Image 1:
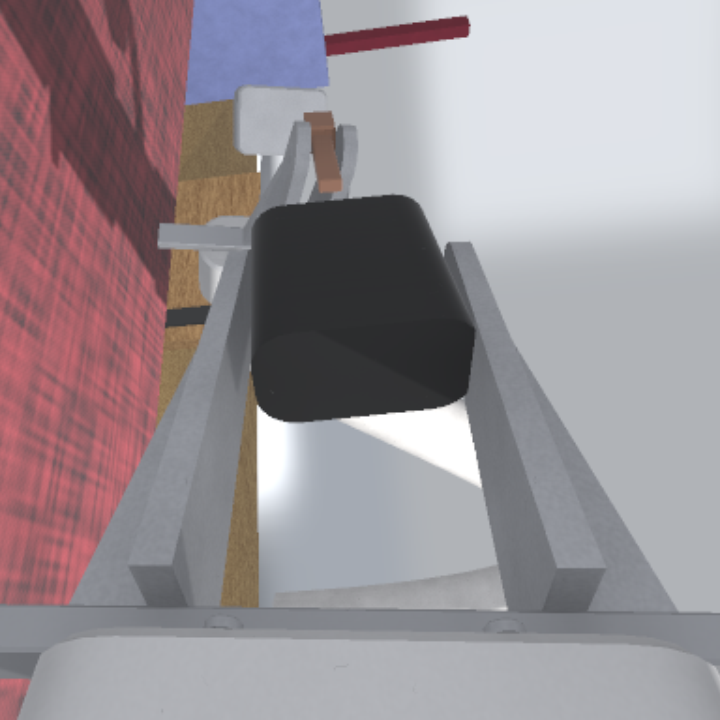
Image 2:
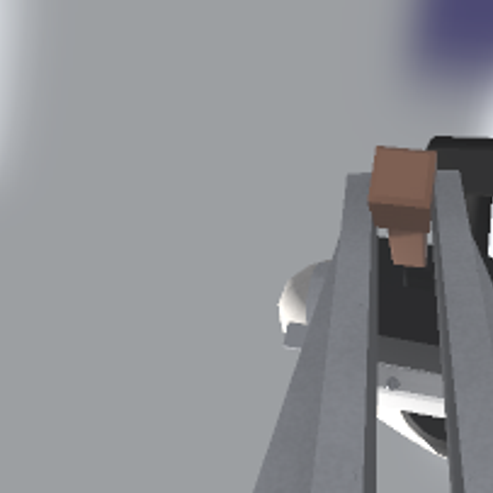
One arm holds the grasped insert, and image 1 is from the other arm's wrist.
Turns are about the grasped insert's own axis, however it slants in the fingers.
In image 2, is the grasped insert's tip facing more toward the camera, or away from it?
Away
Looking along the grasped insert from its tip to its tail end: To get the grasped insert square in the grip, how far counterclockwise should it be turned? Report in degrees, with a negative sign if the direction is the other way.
-9.1
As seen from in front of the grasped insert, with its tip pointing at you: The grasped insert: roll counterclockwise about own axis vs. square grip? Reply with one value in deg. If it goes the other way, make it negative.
9.1
